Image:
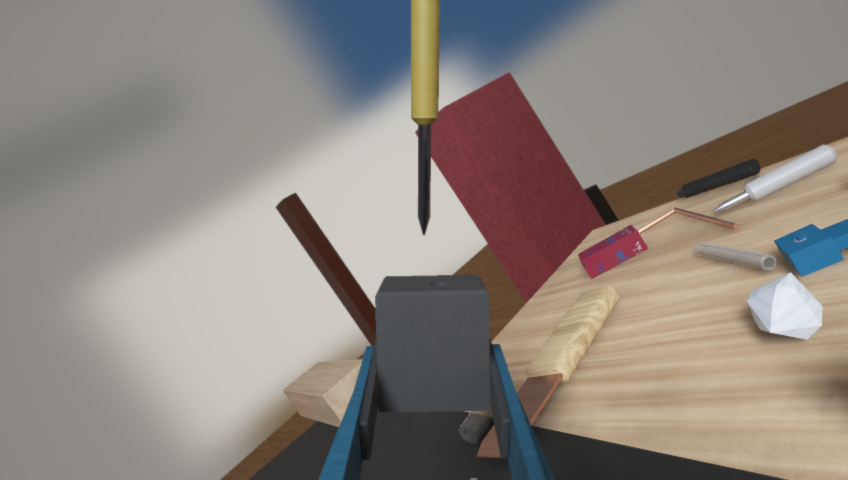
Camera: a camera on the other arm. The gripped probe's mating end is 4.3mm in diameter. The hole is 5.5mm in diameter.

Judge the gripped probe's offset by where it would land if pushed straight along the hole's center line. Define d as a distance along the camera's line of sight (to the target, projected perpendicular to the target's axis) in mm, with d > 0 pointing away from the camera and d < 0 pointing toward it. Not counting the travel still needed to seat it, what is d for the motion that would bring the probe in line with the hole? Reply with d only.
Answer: -43
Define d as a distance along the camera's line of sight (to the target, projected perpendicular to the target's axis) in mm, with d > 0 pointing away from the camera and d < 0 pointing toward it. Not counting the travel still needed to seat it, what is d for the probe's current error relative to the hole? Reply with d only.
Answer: 43
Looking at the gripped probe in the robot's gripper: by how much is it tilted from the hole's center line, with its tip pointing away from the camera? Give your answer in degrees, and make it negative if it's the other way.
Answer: 8
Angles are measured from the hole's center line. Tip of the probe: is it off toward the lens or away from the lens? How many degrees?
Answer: Away from the lens, 8°
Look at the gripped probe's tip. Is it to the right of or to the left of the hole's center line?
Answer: left
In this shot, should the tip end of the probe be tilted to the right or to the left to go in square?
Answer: It should be tilted to the right.
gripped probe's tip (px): (423, 235)
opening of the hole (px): (440, 283)
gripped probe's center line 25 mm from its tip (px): (424, 161)
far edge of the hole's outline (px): (439, 281)
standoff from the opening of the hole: 0.008 m
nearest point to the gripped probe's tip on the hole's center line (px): (439, 252)
